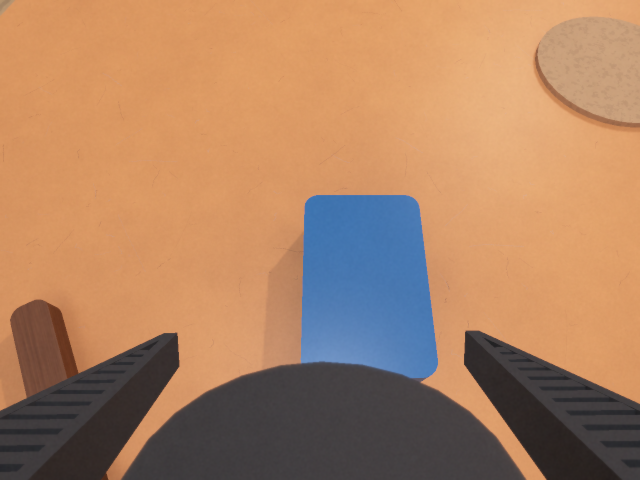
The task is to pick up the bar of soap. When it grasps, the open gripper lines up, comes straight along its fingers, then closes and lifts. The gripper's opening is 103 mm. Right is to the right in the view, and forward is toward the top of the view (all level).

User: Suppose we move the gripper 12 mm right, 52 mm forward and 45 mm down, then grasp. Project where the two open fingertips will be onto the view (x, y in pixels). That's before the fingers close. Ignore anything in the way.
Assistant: (245, 265) and (445, 263)

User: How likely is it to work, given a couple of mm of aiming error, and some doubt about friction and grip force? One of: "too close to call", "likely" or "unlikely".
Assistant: likely
